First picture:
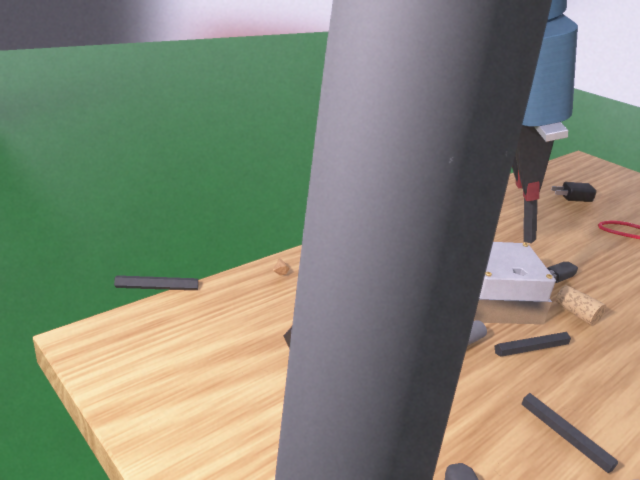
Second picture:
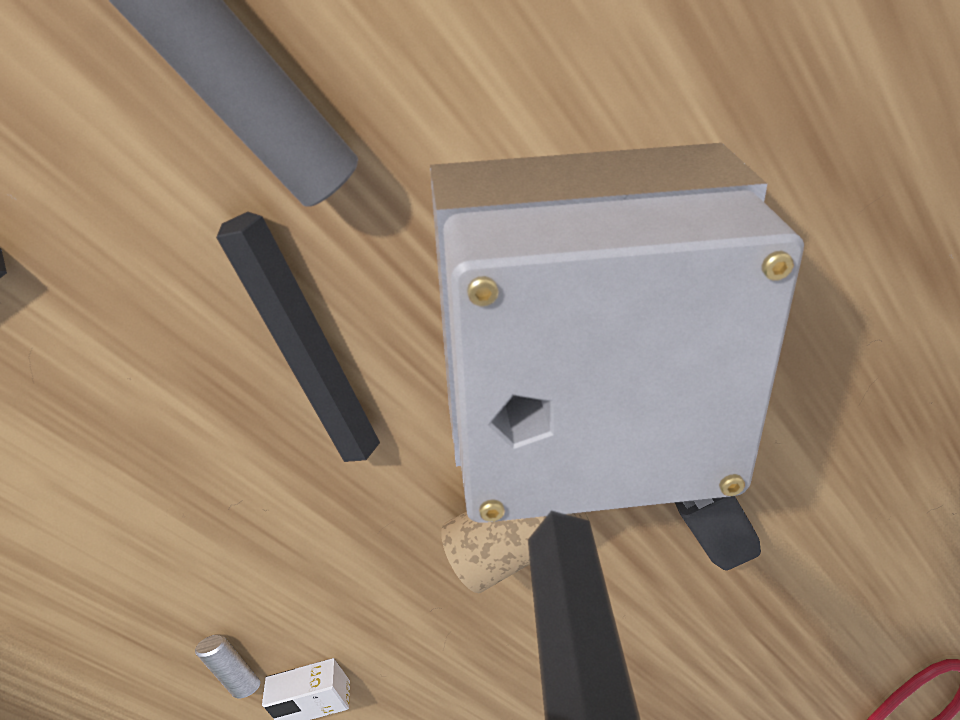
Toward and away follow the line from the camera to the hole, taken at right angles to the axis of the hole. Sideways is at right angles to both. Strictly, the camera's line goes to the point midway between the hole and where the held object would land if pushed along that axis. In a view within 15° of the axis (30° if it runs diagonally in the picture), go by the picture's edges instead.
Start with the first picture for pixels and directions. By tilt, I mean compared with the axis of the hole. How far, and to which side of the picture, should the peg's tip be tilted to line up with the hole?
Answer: 12° to the left
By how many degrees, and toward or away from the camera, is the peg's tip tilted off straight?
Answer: 14 degrees, away from the camera.
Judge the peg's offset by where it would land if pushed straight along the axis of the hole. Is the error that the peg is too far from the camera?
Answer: Yes
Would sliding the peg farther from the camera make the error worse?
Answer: Yes
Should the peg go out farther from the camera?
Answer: No
